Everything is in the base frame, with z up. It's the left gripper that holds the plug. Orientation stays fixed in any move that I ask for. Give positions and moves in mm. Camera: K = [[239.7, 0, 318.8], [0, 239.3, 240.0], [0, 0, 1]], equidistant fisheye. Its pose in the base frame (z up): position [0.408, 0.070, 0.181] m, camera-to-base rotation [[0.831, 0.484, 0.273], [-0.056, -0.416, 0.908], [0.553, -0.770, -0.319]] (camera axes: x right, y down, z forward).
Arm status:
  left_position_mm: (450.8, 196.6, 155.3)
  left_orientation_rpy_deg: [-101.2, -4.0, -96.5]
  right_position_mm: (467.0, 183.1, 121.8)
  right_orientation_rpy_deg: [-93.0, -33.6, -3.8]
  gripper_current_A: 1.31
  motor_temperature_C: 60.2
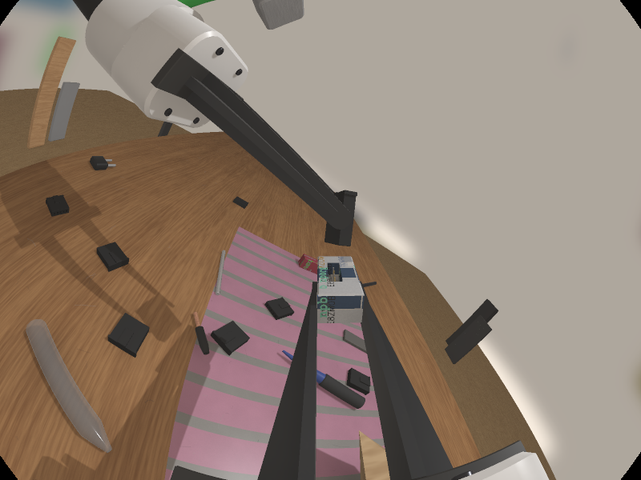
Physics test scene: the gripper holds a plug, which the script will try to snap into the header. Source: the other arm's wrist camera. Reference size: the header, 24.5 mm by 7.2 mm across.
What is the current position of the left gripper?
(450.8, 196.6, 155.3)
